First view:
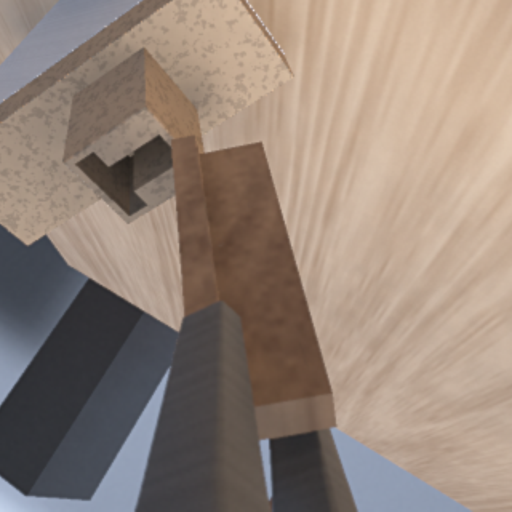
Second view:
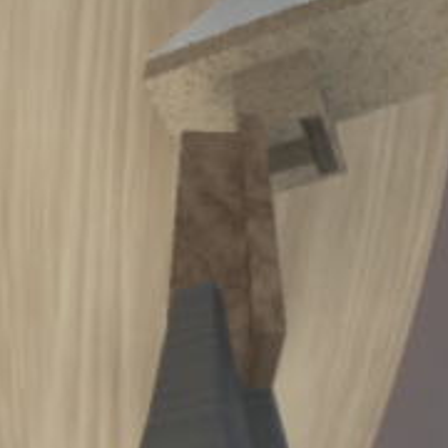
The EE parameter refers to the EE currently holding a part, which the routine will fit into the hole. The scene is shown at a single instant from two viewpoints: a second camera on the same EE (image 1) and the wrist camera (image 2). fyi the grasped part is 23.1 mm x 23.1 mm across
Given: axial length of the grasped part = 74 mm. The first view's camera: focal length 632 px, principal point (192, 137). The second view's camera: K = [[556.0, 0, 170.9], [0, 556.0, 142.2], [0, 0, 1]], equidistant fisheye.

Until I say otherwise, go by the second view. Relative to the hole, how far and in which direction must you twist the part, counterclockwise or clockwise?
Twist it 24° counterclockwise.
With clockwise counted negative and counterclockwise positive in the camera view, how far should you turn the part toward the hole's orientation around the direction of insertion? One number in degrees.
+24°
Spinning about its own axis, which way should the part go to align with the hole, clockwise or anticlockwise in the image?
It should go anticlockwise.
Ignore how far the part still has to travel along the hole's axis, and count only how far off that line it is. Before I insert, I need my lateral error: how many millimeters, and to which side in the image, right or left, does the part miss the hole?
22.0 mm, left
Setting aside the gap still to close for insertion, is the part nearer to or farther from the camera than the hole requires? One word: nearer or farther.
nearer
